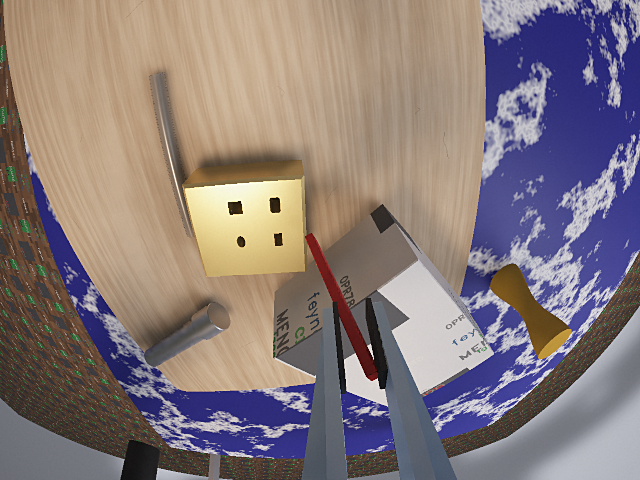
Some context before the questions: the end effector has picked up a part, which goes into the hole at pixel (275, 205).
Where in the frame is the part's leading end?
(311, 239)
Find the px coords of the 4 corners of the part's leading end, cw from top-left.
(304, 236), (311, 232), (317, 241), (310, 245)
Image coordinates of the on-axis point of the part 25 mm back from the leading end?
(327, 275)
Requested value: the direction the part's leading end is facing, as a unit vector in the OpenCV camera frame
[-0.29, -0.60, 0.75]
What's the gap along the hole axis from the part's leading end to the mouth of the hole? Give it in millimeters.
11 mm
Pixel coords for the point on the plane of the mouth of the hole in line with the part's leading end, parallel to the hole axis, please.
(309, 227)
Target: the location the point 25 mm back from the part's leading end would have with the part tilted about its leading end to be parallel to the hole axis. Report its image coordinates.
(315, 271)
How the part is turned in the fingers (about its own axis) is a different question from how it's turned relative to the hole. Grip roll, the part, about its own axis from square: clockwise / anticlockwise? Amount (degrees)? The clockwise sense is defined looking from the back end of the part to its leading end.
19.1° anticlockwise
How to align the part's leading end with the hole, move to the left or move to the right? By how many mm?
17 mm left
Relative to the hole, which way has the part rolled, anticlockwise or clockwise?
anticlockwise
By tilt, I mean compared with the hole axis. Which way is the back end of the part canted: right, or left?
It's canted right.
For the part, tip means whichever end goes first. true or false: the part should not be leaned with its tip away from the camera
false
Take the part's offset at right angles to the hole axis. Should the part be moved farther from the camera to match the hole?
No
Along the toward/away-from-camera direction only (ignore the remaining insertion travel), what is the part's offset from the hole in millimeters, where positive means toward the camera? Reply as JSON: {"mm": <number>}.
{"mm": -13}
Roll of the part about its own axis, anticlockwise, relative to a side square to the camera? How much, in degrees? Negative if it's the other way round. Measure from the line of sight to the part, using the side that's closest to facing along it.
7.2
